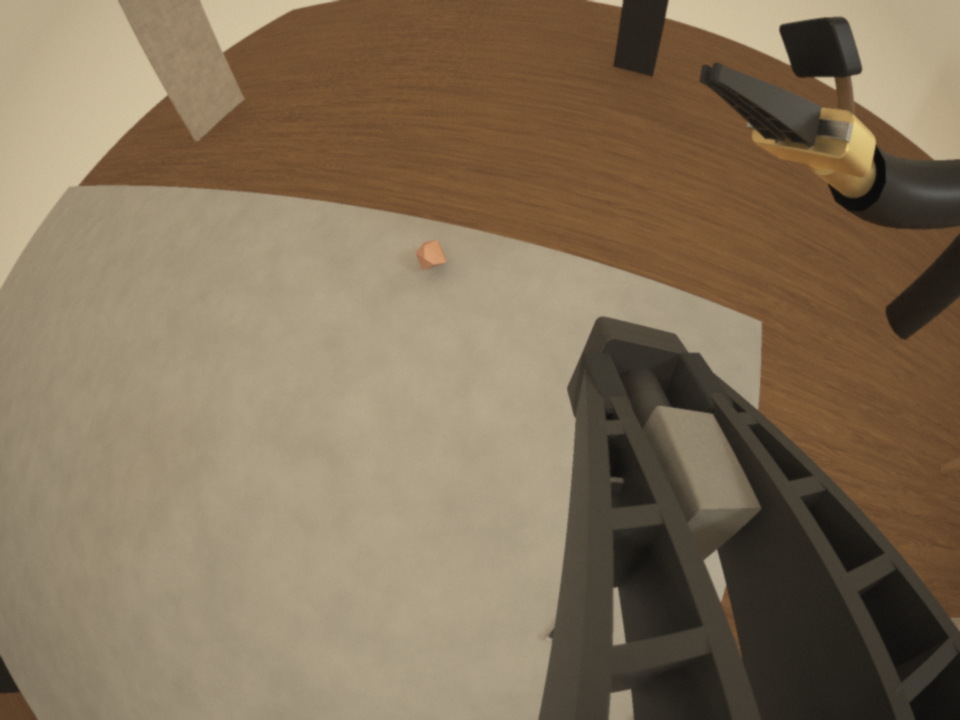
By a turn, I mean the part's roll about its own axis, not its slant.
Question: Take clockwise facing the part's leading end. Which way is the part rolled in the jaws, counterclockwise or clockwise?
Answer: Counterclockwise
